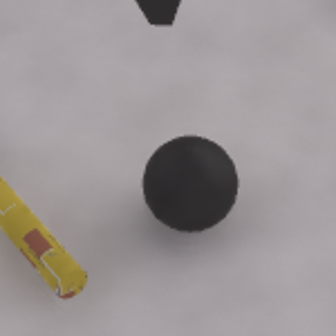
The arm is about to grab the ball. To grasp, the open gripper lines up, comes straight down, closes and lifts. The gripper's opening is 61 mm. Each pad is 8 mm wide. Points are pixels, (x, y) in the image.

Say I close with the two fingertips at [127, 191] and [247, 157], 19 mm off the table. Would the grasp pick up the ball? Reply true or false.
true
